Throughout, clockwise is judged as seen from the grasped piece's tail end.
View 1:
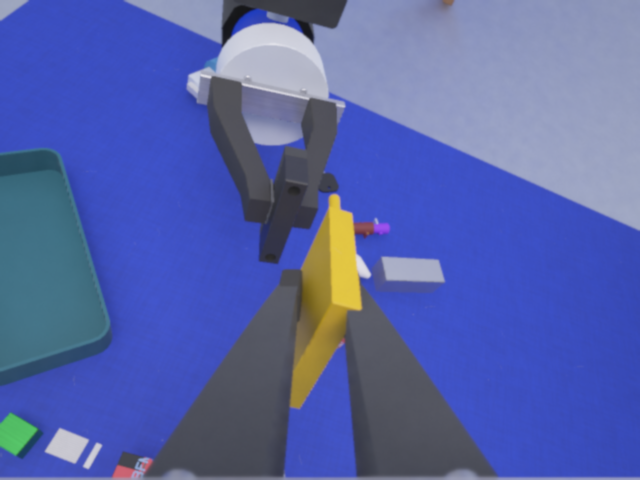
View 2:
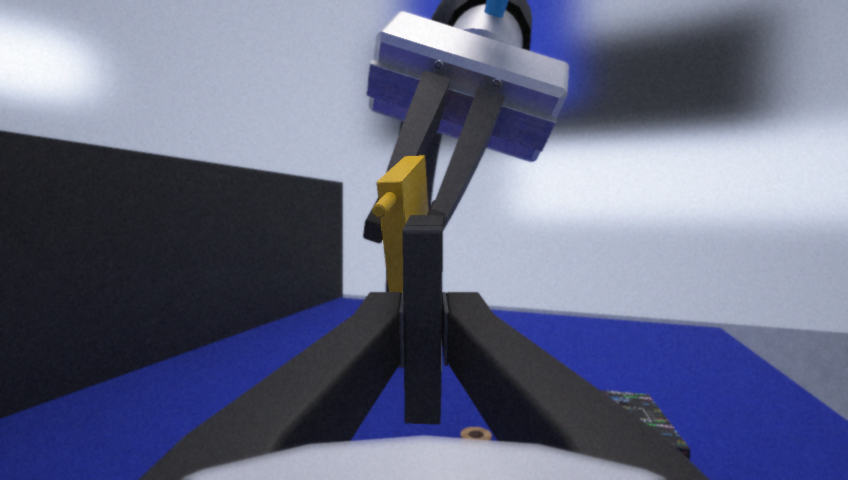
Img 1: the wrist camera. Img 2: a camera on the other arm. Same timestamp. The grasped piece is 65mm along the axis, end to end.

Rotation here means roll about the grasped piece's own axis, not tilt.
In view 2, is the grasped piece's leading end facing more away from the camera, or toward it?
toward

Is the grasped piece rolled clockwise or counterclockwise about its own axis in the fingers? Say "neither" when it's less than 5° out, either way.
clockwise
